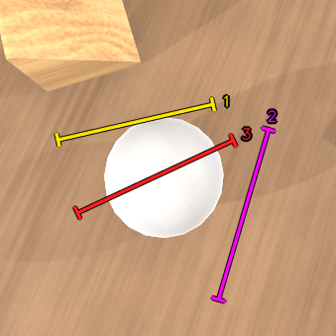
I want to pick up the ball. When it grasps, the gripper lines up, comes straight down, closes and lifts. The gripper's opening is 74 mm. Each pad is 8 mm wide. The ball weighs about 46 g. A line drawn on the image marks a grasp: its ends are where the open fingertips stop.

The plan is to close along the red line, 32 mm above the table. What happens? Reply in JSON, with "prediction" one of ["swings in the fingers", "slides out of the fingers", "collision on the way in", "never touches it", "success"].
{"prediction": "success"}
